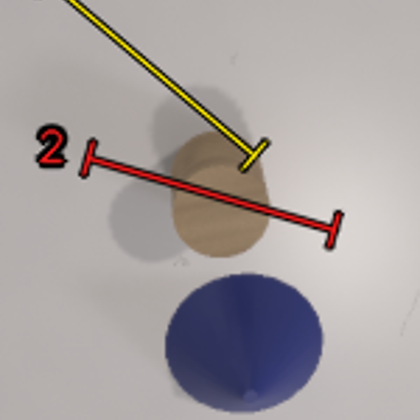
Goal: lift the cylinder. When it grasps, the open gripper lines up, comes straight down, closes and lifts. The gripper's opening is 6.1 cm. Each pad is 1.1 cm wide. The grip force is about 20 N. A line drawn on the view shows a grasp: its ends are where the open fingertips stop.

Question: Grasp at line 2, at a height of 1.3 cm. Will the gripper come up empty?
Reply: No.
